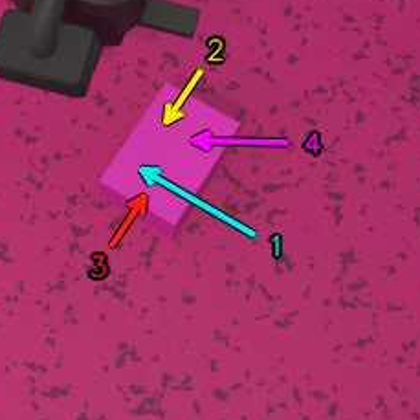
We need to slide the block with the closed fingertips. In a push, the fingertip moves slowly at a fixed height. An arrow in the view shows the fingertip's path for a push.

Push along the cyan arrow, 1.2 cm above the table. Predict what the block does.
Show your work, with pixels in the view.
The push goes from (253, 234) to (142, 169).
In the view, it goes mostly left.
The center of mass is at (169, 160).
The push's line passes below the center of mass.
Pushing left, below the center of mass, turns it clockwise.
Answer: It slides, and turns clockwise by about 40° (seen from above).
